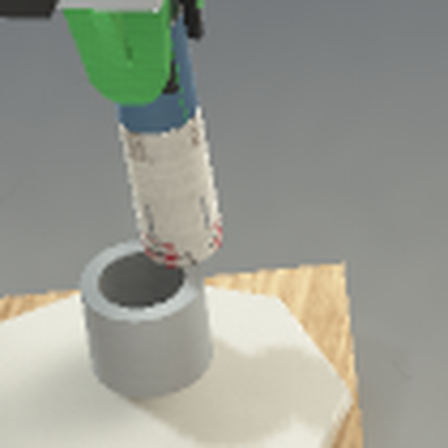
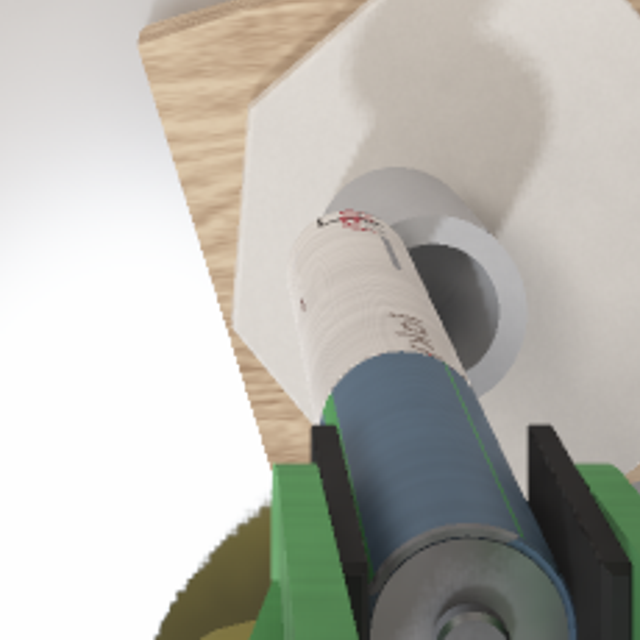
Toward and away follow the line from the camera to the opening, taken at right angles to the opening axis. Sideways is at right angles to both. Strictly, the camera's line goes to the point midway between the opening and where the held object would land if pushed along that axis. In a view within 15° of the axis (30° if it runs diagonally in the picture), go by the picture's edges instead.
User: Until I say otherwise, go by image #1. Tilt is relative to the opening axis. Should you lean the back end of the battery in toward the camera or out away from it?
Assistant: toward
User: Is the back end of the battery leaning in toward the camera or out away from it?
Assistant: away
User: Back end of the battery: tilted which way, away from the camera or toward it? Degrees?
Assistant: Away from the camera, 3°
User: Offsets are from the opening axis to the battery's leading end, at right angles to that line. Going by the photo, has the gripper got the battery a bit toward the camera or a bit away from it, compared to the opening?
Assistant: A bit away from the camera, 8 mm.
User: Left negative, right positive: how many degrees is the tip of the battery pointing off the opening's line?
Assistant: 3°
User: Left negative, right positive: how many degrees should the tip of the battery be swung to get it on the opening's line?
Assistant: -3°
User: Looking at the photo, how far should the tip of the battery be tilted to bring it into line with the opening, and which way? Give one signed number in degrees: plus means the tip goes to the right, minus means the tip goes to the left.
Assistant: -3°
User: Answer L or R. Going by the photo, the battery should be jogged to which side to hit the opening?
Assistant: L
